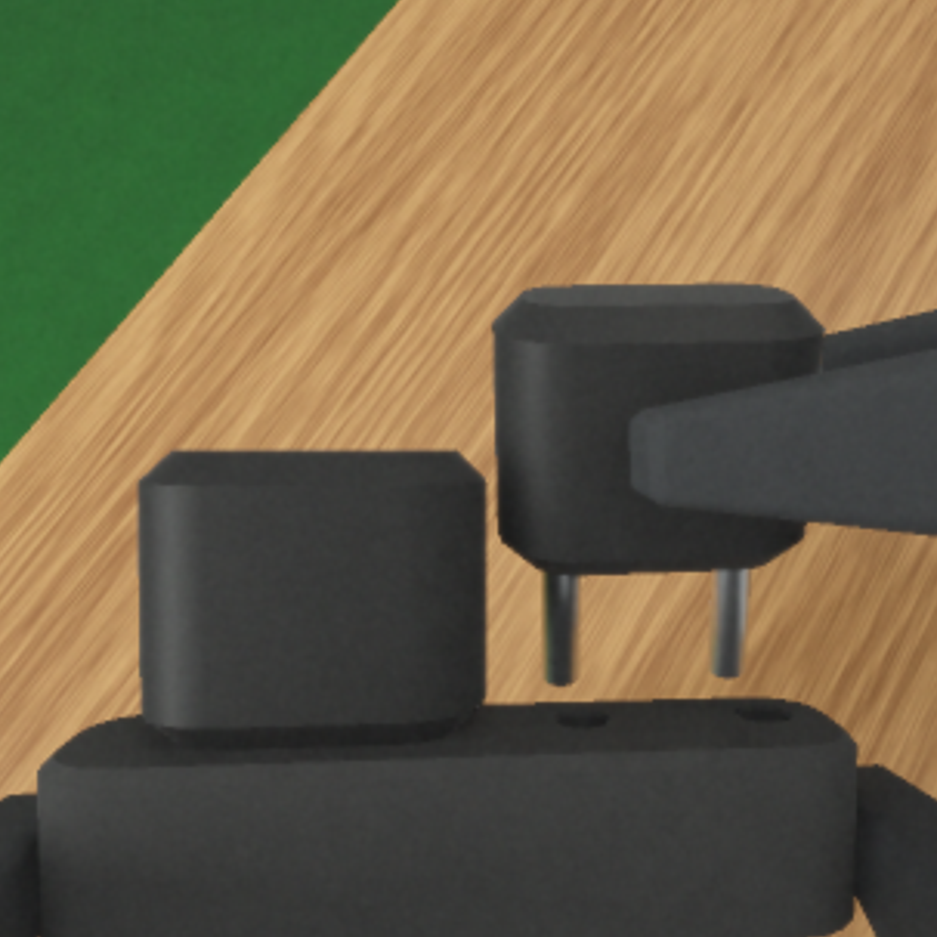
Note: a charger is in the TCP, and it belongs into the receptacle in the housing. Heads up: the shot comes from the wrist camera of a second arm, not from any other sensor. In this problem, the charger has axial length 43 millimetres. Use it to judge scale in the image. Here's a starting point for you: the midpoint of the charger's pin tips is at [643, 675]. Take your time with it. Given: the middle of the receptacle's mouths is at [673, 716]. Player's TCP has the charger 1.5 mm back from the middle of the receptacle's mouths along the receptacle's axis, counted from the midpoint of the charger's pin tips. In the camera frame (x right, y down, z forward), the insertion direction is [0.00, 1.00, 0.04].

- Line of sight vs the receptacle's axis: 73°
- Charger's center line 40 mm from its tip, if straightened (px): [645, 323]
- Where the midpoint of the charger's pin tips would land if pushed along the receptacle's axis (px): [643, 688]
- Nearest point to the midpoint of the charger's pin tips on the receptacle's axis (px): [673, 702]

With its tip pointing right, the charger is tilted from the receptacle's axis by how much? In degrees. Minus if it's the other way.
-2

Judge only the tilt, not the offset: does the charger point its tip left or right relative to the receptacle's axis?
Left

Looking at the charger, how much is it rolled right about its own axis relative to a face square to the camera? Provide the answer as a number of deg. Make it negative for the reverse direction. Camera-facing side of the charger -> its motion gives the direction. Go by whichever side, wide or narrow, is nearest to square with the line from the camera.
+11

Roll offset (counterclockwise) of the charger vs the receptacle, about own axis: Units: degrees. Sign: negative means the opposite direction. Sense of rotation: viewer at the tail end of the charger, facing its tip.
-1

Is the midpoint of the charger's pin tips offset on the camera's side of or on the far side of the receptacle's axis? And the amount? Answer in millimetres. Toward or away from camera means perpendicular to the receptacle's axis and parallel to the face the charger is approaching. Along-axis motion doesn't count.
Far side, 10.3 mm

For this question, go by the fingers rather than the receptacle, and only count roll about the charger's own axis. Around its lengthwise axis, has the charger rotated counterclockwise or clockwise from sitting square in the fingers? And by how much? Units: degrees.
Clockwise, 8°

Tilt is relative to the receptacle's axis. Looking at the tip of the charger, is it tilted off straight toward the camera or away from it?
Away

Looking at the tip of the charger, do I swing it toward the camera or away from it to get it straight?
Toward
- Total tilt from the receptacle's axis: 18°
